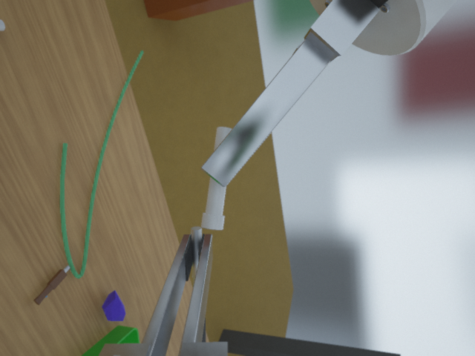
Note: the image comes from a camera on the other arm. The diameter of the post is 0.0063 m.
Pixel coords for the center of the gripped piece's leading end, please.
(211,228)
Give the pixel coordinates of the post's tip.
(196,228)
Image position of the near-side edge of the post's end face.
(196,230)
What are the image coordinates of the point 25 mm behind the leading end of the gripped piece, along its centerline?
(217,186)
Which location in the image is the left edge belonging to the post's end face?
(191,228)
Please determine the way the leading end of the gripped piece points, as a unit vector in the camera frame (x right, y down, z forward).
[-0.13, 0.99, -0.08]
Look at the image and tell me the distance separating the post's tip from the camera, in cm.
18.0 cm
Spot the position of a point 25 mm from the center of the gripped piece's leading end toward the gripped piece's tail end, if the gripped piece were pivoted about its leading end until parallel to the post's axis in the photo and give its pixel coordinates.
(211,186)
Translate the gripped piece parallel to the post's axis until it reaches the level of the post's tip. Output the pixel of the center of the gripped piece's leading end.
(212,231)
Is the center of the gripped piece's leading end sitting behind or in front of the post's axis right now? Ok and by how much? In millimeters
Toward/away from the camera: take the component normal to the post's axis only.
6.3 mm in front
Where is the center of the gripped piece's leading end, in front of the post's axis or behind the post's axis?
in front
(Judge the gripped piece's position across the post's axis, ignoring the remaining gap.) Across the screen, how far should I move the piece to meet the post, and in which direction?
9.2 mm to the left
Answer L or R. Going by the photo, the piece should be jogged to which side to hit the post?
L
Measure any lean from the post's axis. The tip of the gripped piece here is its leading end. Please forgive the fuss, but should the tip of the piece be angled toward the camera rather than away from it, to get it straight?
No
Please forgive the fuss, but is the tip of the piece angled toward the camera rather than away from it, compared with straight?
Yes
